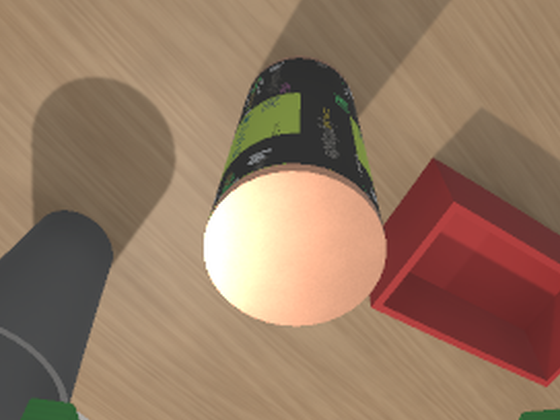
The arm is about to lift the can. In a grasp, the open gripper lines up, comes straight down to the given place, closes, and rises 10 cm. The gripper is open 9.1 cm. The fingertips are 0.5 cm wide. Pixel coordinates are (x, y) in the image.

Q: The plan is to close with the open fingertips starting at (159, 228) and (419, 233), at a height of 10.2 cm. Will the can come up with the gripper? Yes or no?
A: Yes
